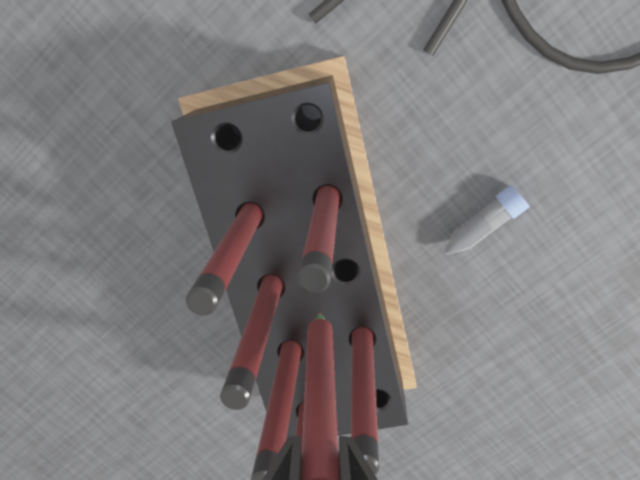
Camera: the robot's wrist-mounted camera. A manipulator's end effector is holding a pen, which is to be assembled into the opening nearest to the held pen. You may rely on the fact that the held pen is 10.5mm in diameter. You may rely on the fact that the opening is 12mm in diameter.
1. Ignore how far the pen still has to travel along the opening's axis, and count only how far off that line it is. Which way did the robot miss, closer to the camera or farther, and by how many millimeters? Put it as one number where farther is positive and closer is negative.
+11.4 mm
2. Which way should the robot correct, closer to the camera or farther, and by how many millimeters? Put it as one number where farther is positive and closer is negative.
-11.4 mm
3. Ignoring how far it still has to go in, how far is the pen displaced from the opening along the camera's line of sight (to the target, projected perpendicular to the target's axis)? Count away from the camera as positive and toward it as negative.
+11.4 mm
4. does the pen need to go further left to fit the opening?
no
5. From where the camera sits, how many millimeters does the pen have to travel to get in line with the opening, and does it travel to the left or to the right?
10.4 mm, to the right
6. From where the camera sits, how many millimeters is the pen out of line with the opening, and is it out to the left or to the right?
10.4 mm, to the left
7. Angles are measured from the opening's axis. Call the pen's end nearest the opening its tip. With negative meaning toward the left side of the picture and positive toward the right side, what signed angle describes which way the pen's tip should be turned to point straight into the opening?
+3°
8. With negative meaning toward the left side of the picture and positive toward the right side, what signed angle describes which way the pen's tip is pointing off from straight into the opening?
-3°
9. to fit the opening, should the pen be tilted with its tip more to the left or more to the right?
right
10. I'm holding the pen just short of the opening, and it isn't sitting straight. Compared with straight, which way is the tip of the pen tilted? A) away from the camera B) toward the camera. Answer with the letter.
A
